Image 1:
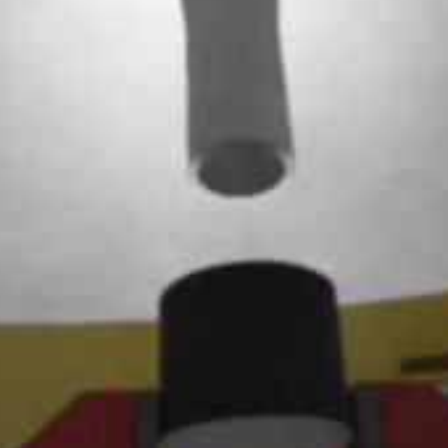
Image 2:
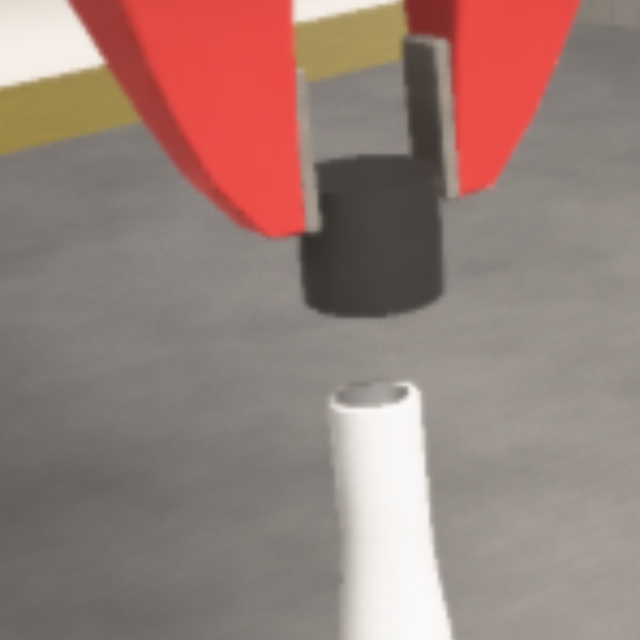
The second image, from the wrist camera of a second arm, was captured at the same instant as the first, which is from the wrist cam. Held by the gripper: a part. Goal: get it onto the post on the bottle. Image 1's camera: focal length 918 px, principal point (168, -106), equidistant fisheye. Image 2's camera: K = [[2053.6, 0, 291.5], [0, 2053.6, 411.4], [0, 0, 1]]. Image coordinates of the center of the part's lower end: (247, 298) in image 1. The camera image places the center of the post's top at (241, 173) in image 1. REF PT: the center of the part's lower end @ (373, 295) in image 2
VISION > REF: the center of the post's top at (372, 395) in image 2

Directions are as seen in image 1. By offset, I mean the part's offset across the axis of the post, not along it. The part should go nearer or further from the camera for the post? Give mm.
Nearer, 2.8 mm.

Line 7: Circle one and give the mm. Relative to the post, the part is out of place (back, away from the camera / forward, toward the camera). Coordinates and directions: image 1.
Back, away from the camera, 2.8 mm

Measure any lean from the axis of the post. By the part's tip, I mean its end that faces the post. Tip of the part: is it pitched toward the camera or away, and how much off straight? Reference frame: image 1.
Toward, 2.3°

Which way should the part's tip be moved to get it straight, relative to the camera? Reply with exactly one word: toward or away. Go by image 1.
away

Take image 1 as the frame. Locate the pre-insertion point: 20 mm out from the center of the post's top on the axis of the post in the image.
(251, 329)

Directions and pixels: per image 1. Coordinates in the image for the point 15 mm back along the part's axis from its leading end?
(254, 428)

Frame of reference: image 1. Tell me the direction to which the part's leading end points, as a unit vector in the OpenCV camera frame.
[0.00, -0.63, 0.77]

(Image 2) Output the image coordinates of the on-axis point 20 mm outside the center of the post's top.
(359, 255)

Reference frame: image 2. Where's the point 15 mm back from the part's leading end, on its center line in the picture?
(366, 186)

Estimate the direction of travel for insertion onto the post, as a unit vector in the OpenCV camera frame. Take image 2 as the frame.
[0.10, 0.94, 0.34]

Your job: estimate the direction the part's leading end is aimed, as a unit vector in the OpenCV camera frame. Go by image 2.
[0.08, 0.93, 0.37]

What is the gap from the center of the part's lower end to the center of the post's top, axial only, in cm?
1.50 cm

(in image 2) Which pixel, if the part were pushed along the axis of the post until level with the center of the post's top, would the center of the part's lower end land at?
(383, 400)

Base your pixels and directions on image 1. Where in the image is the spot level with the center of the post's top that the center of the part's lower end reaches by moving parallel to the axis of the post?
(240, 187)

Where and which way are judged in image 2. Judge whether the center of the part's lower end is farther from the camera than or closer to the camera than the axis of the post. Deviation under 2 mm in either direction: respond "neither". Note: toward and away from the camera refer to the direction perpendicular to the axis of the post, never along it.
closer

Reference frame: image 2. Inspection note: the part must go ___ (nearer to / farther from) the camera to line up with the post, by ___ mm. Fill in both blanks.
Farther from, 2.4 mm

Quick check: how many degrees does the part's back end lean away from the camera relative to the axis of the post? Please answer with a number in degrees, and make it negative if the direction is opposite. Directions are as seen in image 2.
-1.9

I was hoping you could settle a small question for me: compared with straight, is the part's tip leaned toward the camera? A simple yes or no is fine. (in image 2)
No
